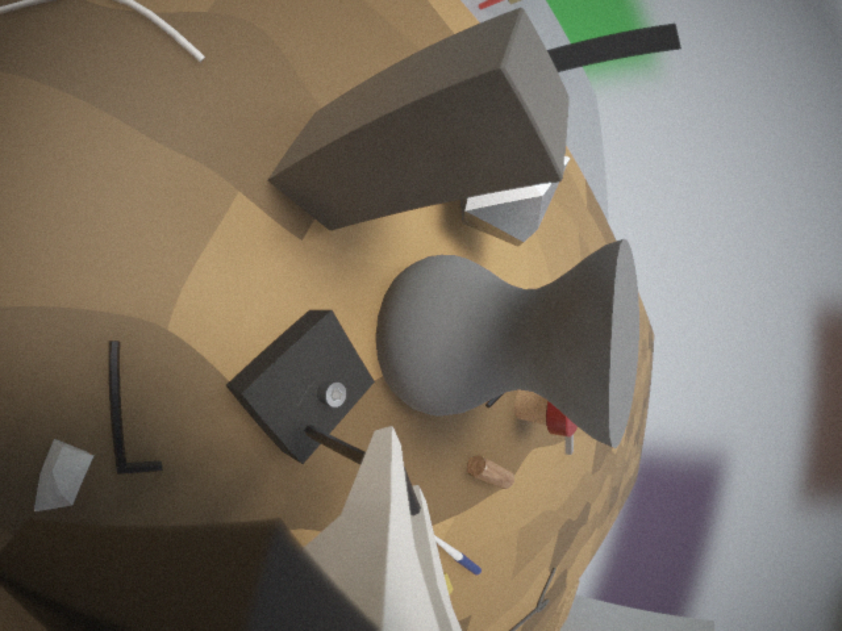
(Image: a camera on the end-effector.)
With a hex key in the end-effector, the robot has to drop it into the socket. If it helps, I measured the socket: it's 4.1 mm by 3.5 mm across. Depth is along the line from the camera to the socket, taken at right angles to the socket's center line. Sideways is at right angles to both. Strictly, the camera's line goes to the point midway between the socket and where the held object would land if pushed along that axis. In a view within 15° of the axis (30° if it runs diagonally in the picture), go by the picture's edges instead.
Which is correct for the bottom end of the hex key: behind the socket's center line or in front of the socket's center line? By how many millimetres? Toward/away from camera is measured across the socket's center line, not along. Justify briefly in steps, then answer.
Tip at (308, 430), socket at (336, 394)
Gap along the axis ≈ 4.9 mm
Pushed straight in, it lands at (299, 425)
Its miss has a component of 24.5 px toward the viewer
Scale that way ≈ 2.71 px/mm
Offset = 24.5 / 2.71 = 9.0 mm
Answer: In front, 9.0 mm

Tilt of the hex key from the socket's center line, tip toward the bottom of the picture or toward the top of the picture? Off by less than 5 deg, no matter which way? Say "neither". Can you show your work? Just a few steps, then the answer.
Tip at (308, 430)
30 mm back along its center line: (382, 467)
If it were straight, that would be at (383, 462)
The difference has a component of 5.5 px toward the bottom of the picture
At about 4.43 px/mm, that's 5.5 / 4.43 = 1.2 mm
Its tail end leans asin(1.2 / 30) = 2° that way, so its tip points toward the top of the picture
Answer: neither

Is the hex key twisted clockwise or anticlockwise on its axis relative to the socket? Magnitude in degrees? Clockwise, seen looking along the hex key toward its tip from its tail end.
Can't tell exactly from this view: probably between 36 deg clockwise and 0 deg. A closer look or another angle would help.
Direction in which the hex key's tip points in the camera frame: [-0.75, -0.05, 0.65]
